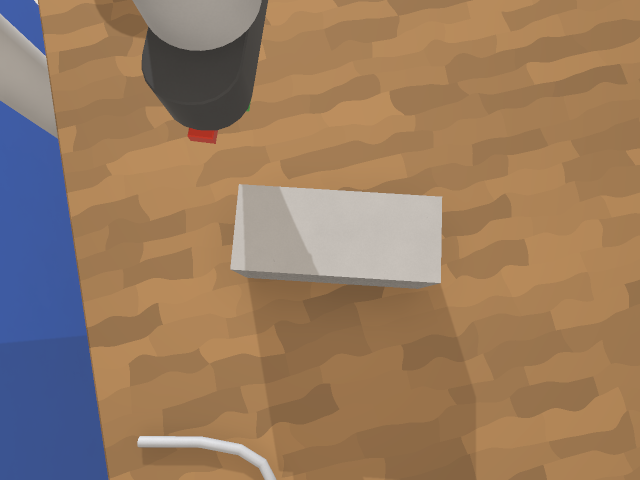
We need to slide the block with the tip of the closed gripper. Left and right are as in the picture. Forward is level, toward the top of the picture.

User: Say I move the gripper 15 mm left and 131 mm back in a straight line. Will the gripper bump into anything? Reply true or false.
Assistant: false
